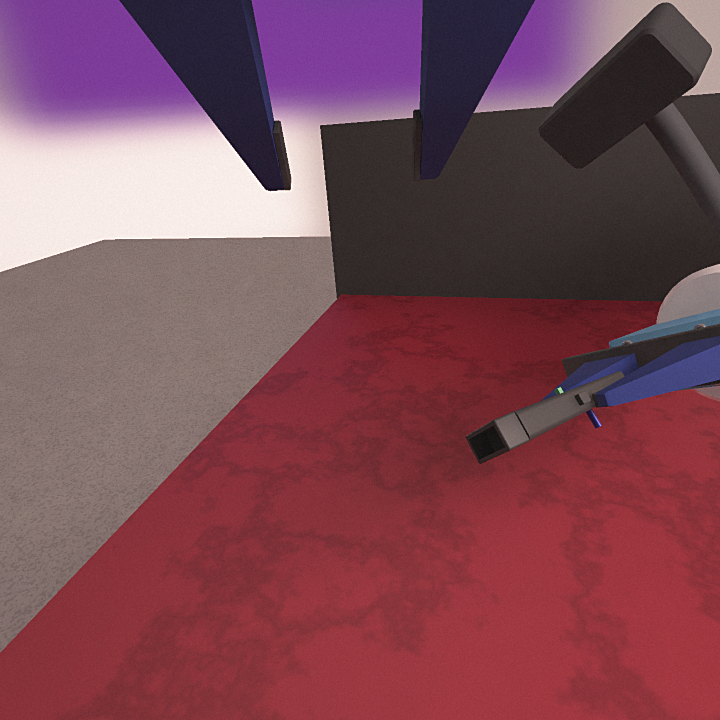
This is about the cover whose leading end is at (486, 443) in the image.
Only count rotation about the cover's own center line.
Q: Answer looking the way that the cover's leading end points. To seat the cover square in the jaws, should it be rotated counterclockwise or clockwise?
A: Counterclockwise

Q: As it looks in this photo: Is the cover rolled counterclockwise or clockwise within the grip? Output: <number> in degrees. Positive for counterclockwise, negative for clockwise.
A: 16
